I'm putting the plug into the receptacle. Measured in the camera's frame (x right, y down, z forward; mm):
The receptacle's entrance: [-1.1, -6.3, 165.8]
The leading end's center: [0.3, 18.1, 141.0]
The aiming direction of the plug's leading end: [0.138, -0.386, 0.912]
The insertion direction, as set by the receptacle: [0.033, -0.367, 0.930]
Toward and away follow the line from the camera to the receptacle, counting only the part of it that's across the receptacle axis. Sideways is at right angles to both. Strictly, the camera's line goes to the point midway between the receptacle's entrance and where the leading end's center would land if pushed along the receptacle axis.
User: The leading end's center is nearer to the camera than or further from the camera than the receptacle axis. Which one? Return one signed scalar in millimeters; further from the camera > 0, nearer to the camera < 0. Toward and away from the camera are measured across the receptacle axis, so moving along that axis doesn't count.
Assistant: +13.3

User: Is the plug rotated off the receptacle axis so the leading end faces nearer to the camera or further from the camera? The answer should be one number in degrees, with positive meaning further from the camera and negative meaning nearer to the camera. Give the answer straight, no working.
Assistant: -2

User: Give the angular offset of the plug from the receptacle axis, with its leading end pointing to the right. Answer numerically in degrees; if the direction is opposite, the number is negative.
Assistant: +6

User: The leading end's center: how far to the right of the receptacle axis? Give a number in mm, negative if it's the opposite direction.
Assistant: +3.6
